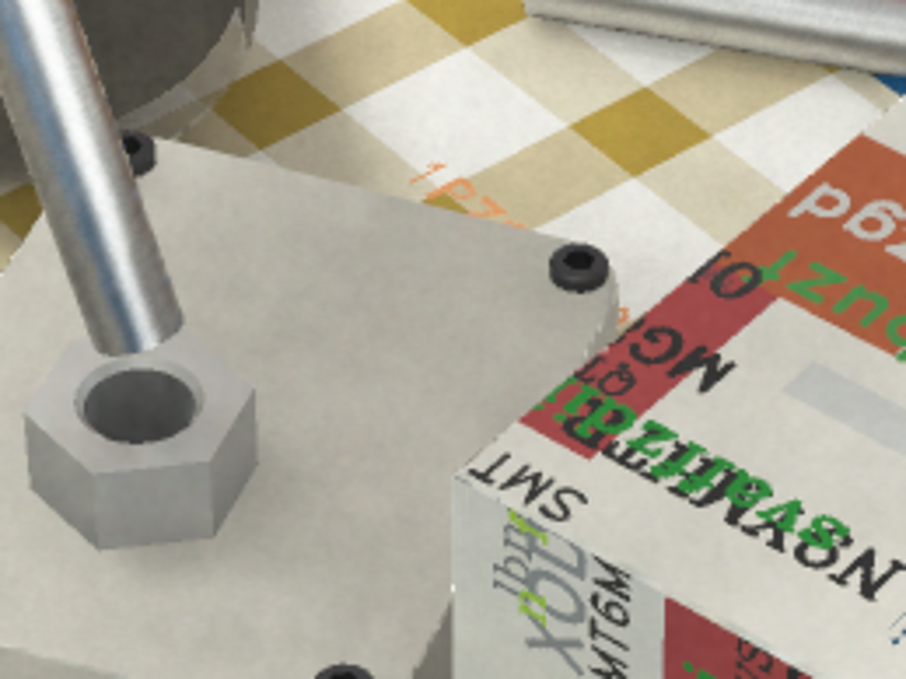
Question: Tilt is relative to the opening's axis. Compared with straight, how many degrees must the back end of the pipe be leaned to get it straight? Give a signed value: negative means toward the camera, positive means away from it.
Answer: -17°
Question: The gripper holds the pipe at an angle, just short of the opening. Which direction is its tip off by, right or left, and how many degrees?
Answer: Right, 14 degrees
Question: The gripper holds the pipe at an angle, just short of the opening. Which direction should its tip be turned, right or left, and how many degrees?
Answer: Left, 14 degrees
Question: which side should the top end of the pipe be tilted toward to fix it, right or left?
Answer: right
